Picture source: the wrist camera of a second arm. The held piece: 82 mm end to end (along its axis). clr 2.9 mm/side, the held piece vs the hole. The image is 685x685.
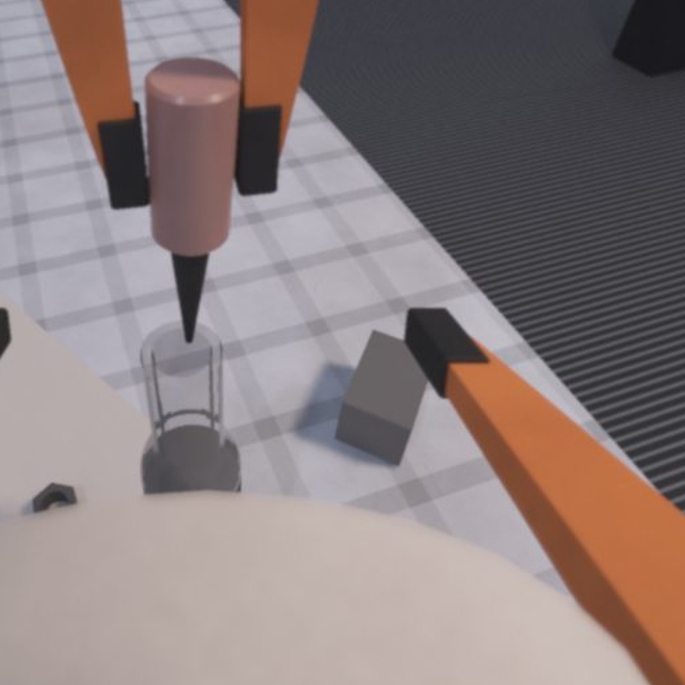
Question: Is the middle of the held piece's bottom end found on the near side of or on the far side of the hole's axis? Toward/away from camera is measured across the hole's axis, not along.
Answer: Far side
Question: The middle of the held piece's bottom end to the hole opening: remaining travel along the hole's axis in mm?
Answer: 0.2 mm
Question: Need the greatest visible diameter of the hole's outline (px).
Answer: 61 px
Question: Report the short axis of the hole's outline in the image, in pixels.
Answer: 49 px
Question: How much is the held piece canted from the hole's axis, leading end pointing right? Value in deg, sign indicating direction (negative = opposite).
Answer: -3.0
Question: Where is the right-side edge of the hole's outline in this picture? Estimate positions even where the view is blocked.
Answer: [211, 349]
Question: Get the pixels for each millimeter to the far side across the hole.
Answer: 2.8
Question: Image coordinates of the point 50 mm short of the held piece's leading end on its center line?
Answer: [190, 202]
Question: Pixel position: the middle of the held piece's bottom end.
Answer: [189, 340]
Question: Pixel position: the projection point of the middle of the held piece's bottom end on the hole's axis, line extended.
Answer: [181, 351]
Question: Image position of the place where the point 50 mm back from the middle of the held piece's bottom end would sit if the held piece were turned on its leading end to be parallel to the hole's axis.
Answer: [179, 202]
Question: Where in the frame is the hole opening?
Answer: [181, 351]
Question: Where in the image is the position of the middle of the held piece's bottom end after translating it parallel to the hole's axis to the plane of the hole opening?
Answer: [189, 340]
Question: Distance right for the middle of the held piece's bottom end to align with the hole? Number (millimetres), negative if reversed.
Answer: -2.4
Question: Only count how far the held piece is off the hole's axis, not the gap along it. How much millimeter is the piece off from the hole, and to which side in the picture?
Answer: 2.4 mm to the right
